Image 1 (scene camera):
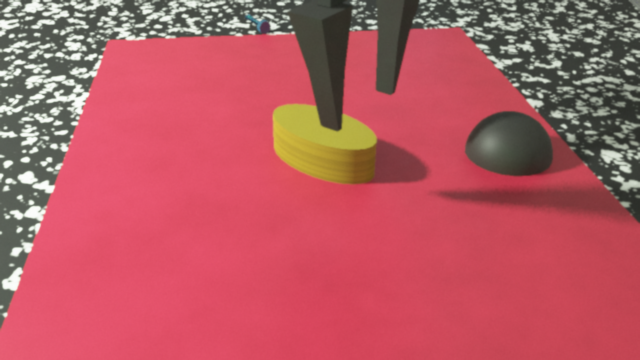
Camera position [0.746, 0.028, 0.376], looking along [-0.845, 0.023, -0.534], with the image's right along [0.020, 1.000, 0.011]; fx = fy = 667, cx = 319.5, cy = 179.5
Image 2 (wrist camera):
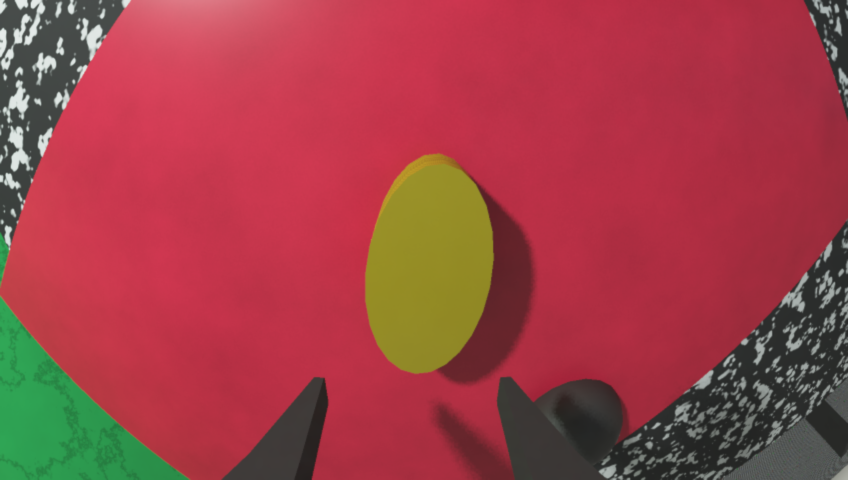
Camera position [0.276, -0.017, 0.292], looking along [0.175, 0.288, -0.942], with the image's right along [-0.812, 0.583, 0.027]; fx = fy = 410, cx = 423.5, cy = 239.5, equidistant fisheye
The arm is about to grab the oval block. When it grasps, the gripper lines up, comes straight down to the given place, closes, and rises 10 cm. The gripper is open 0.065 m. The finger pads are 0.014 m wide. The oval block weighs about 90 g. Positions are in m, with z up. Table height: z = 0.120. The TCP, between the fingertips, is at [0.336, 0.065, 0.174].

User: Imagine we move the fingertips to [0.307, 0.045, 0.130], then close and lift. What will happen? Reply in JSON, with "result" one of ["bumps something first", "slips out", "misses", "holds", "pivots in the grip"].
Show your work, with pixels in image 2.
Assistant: Open fingertips: [362, 263] and [511, 263]
Their height above the table: 0.010 m
Way in: clear.
The fingers overlap it by 0.019 m from their tips.
Width at the pads: 0.048 m
Once gripped, the pads press on it head-on.
Weight: about 90 g
Center of mass: [427, 266], 0.001 m horizontally from the middle of where it's gripped
The pads can hold that.
Answer: {"result": "holds"}

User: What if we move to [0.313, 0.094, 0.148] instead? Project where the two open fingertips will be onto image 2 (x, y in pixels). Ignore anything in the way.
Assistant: [418, 368] and [560, 362]
